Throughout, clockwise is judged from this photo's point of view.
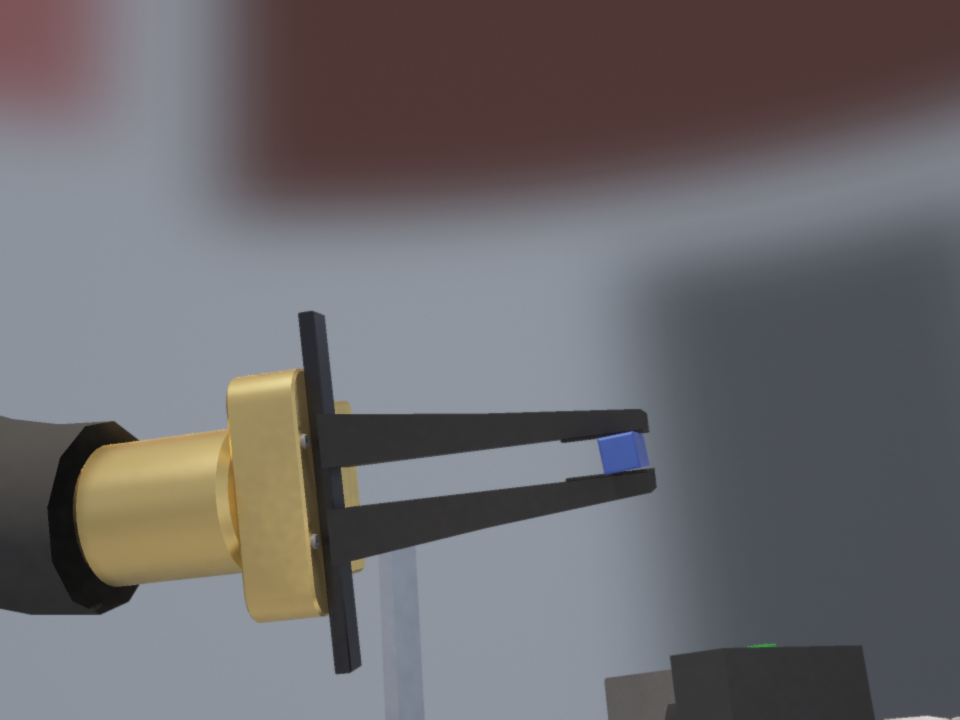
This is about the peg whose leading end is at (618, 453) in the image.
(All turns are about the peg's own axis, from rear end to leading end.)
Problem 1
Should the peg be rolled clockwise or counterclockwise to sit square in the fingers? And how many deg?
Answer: clockwise, 5°
